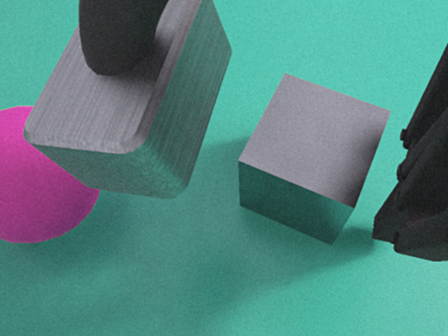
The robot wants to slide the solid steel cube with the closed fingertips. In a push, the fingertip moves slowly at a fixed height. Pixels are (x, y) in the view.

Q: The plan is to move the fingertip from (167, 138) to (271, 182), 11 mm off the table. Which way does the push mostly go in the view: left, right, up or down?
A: right

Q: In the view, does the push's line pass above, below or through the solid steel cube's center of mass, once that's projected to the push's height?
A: Below it

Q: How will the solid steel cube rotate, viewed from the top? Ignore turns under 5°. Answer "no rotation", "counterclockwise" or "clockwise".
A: counterclockwise
